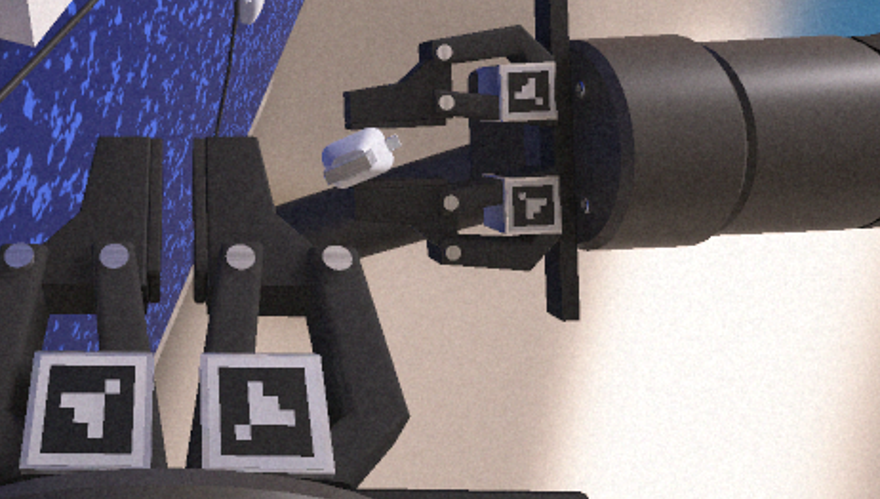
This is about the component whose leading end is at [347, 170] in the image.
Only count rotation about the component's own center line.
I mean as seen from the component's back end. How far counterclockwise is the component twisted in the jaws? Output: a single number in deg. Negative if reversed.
-22
